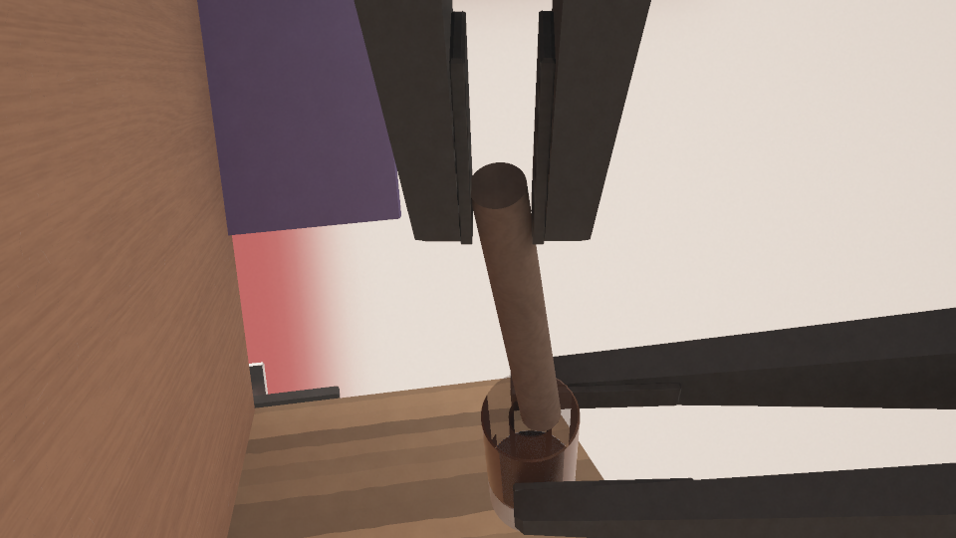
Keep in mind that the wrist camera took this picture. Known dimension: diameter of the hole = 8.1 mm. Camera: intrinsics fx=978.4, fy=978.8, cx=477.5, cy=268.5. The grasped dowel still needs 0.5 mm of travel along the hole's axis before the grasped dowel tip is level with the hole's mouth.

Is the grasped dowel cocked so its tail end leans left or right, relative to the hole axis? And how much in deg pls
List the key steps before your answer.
Tip at [540, 412]
50 mm back along its center line: [512, 266]
If it were straight, that would be at [541, 265]
The difference has a component of 28.4 px left
At about 7.01 px/mm, that's 28.4 / 7.01 = 4.1 mm
Its tail end leans asin(4.1 / 50) = 5° that way, so its tip points right
Answer: Left, 5°
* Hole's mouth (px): [530, 414]
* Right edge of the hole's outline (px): [552, 414]
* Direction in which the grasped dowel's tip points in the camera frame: [0.13, 0.54, 0.83]
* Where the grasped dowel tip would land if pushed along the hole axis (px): [540, 413]
